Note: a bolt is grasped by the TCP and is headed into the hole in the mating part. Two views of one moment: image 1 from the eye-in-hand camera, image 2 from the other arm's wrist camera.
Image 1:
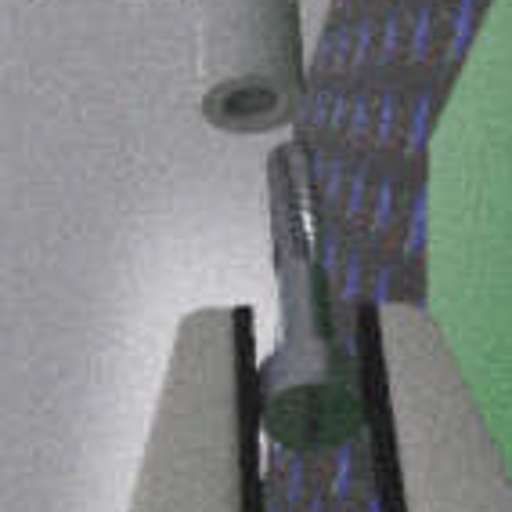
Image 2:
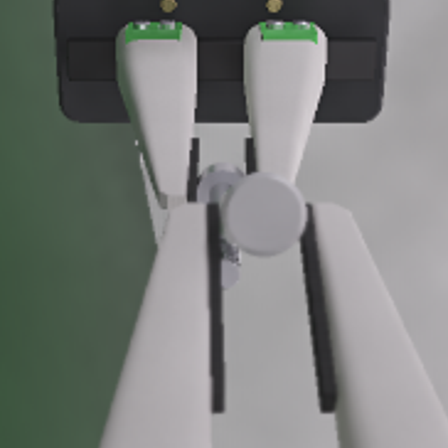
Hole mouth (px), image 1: (253,105)
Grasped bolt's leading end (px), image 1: (289,160)
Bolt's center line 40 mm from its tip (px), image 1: (310,390)
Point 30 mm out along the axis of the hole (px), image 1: (267,341)
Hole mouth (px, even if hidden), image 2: (250,215)
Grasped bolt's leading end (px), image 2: (223,275)
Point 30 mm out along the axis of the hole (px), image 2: (241,216)
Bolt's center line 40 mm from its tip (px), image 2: (222,192)
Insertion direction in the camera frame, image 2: [0.00, 0.01, -1.00]
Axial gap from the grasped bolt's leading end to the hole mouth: 1 mm
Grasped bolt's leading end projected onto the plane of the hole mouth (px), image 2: (224,275)
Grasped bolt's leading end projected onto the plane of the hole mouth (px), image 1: (289,151)
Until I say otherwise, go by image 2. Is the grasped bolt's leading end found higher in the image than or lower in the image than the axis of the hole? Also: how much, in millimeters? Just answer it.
Lower, 11 mm
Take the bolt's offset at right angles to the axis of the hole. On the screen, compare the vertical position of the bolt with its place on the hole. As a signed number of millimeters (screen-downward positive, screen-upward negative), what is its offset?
+11 mm
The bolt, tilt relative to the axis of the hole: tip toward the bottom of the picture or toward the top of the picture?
Down
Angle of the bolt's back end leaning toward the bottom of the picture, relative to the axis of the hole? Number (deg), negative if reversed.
-23.4
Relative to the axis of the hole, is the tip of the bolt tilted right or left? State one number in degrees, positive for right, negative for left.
-1.4
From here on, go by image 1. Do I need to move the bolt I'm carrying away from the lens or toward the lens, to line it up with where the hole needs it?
I need to move it toward the lens.
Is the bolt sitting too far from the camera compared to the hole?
Yes
